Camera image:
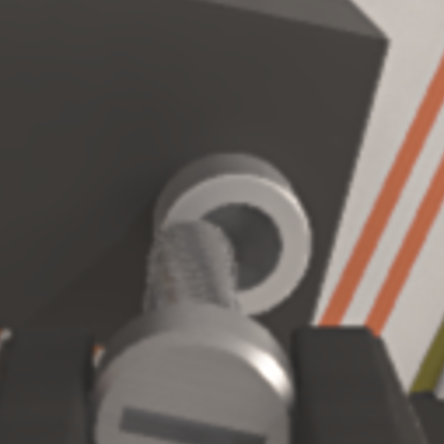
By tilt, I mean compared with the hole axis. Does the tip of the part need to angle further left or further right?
Further left
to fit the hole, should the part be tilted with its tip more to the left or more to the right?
left
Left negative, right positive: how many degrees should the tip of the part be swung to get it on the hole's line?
-5°
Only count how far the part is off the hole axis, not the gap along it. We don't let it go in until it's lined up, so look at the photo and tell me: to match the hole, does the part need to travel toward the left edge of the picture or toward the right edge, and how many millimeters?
Toward the right edge, 6.1 mm
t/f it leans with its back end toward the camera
true
